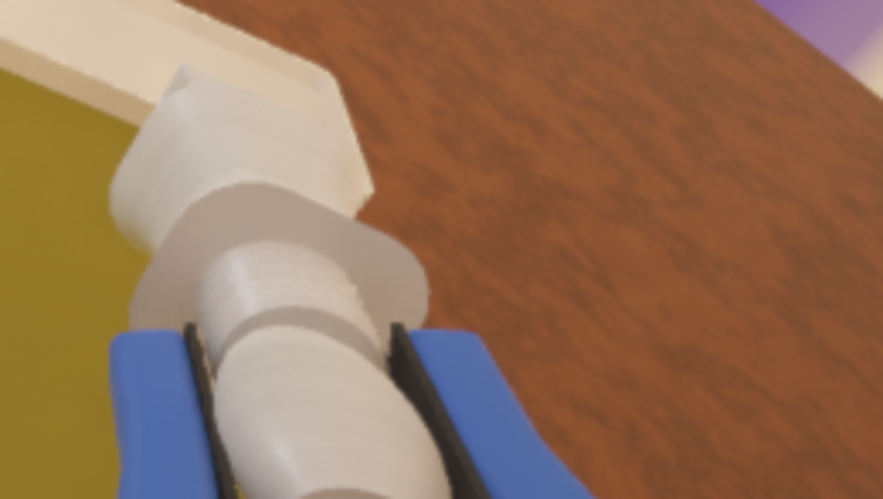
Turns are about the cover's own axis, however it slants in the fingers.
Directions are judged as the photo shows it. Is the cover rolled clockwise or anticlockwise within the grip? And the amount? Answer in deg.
26.8° clockwise

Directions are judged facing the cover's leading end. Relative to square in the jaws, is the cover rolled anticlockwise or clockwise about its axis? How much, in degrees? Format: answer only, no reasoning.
26.8° anticlockwise

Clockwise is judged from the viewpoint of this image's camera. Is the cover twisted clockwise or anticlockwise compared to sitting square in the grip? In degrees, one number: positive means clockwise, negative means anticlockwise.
26.8
